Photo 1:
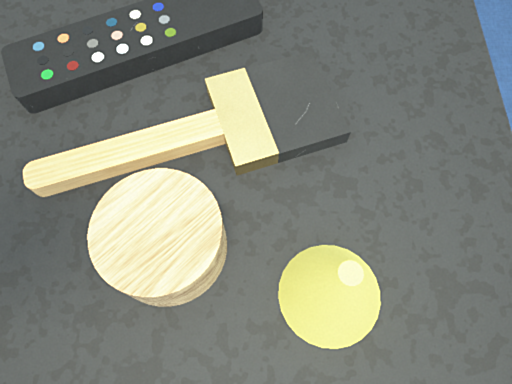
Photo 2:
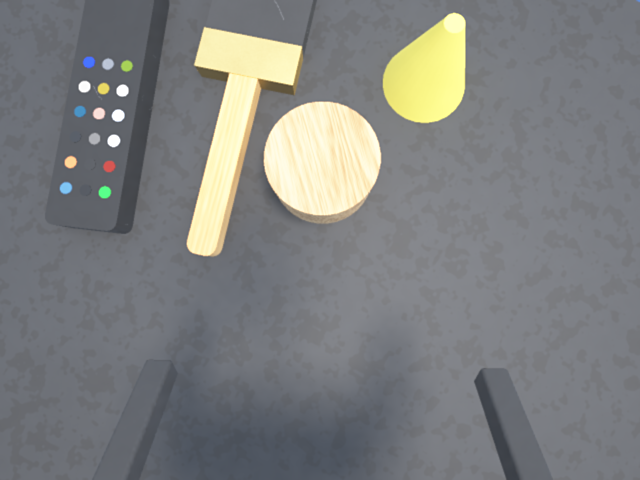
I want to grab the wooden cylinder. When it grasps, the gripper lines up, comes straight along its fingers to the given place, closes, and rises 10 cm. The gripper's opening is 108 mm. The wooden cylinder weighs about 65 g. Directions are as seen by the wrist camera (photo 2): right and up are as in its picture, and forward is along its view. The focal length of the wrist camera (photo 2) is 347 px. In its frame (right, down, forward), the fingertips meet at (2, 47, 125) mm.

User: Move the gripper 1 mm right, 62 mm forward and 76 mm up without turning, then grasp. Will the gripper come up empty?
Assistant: Yes
